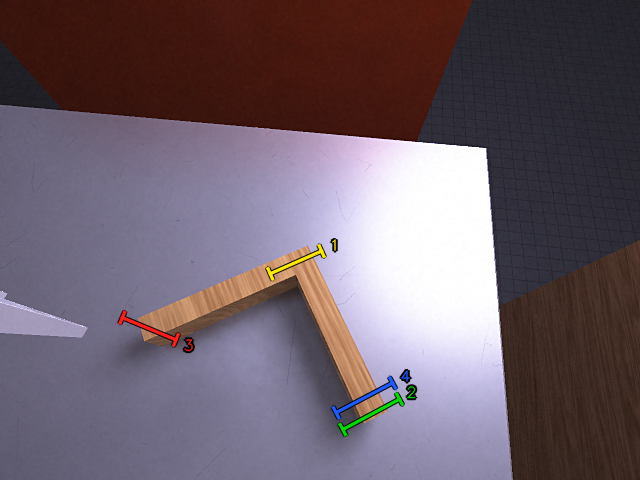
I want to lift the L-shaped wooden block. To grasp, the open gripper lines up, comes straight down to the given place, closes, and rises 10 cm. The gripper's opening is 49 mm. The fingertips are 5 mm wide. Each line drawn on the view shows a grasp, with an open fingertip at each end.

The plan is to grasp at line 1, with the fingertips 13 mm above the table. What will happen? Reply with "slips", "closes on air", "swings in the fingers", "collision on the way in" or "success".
collision on the way in
